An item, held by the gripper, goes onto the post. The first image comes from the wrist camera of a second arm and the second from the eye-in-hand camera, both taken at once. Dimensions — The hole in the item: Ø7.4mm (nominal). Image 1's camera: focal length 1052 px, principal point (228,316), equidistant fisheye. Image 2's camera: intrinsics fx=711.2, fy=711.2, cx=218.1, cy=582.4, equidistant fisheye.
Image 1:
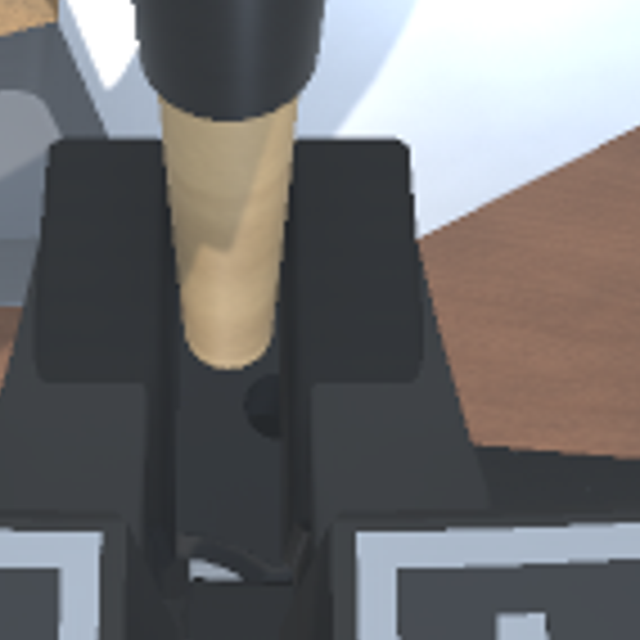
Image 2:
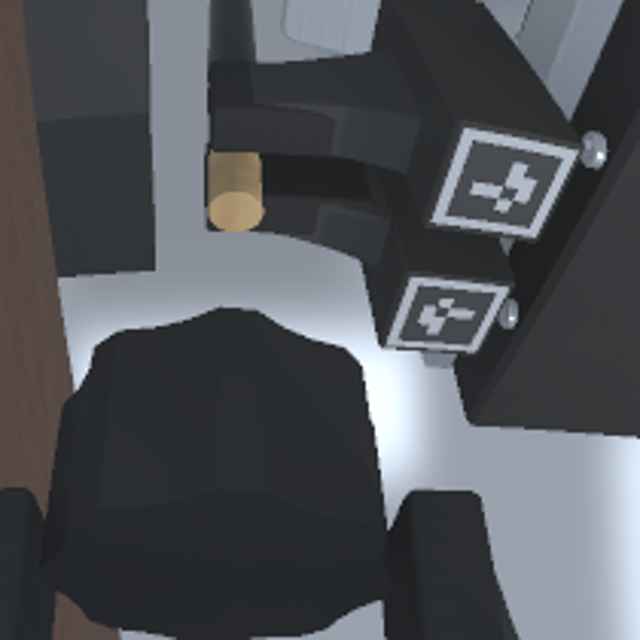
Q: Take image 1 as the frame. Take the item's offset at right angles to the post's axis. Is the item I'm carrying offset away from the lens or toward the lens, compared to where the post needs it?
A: It's offset away from the lens.

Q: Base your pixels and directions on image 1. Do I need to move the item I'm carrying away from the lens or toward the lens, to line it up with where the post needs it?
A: I need to move it toward the lens.

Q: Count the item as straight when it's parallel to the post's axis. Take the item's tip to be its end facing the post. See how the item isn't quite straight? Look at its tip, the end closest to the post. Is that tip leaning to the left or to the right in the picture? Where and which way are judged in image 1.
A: Right

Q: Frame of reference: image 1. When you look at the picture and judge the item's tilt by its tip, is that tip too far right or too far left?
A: The tip is too far right.

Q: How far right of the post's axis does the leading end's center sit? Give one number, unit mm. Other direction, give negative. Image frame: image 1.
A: 5.2
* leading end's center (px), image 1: (278,405)
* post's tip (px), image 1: (228,326)
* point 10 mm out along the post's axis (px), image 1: (228,364)
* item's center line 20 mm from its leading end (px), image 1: (261,448)
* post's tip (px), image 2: (235,212)
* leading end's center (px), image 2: (219,418)
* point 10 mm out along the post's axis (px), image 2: (236,262)
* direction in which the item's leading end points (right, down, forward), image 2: [0.00, -0.91, 0.42]
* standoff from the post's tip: 29.9 mm
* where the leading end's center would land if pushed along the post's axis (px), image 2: (220,241)
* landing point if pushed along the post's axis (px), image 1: (294,305)

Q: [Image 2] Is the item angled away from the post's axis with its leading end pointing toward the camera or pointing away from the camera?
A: away
